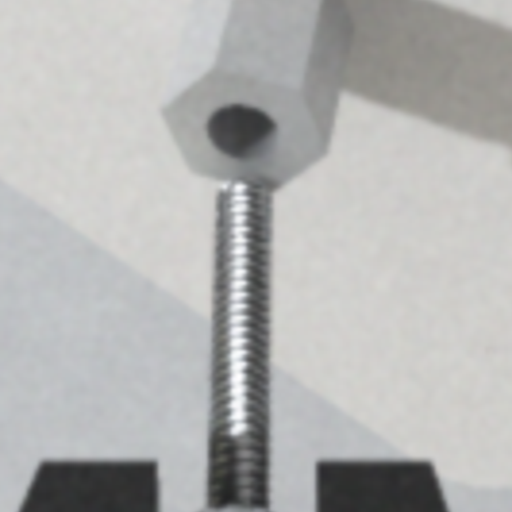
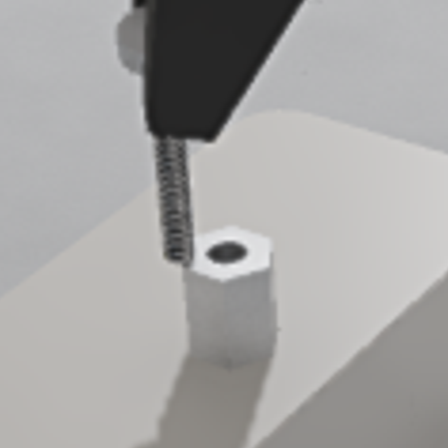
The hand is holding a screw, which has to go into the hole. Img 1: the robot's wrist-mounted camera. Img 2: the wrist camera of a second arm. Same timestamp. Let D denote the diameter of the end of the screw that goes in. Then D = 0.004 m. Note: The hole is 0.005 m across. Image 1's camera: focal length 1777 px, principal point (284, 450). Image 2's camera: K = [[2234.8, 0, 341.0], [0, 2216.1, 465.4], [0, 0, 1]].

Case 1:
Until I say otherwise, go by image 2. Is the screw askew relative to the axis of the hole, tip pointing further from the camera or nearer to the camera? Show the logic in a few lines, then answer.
If it were straight, the screw would be seen about 57° from end-on
It's seen about 48° from end-on
Its tail end leans 57 - 48 = 9° nearer to the camera, so its tip points further from the camera
Final answer: Further

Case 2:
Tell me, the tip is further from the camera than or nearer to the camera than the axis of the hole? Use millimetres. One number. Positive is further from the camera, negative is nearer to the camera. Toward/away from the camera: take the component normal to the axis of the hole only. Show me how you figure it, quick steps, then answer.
Image 2: tip at (179, 254), hole at (227, 252)
Image 1: tip at (243, 196), hole at (243, 133)
Let g be the gap along the axis, d the offset away from image 2's camera, and s the offset to the right in image 2
s ≈ -5.5 mm
In image 2 it looks 0.2 mm out along the axis: 0.84 g + 0.54 d + 0.01 s = 0.2
In image 1 it looks 1.1 mm across the axis (right is positive): -0.99 d - 0.16 s = 1.1
Solving: g = 0.4 mm, d = -0.2 mm
Final answer: -0.2
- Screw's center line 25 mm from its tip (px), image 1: (238, 496)
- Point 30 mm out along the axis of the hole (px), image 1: (150, 503)
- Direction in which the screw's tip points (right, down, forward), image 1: [0.00, -0.81, 0.59]
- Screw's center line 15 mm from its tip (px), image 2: (171, 154)
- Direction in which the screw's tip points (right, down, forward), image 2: [0.01, 0.67, 0.74]
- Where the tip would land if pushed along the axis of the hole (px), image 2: (179, 257)
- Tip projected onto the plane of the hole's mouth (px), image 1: (245, 191)
